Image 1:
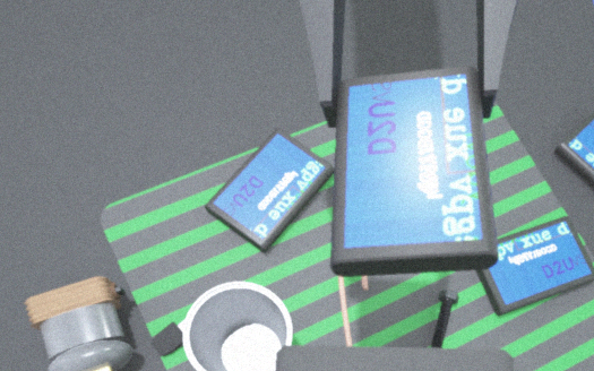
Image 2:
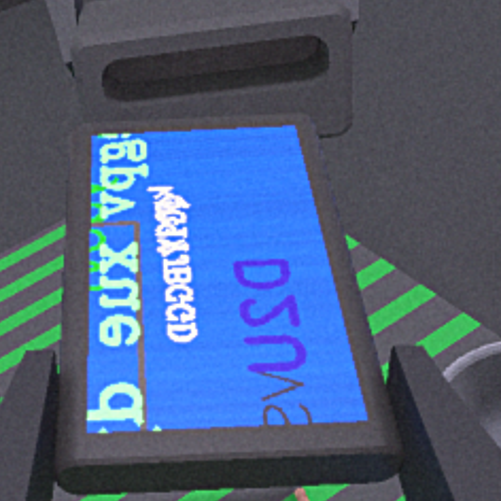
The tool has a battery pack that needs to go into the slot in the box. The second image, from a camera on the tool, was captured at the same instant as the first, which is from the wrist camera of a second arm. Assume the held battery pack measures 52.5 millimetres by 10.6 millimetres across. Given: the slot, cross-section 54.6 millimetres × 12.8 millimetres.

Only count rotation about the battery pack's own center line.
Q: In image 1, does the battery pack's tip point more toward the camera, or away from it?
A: toward
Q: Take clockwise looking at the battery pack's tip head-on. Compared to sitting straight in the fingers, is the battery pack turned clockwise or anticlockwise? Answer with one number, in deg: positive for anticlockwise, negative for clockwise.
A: 0
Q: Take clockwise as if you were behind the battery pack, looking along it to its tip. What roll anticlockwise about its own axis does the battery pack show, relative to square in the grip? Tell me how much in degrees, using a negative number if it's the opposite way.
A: 0
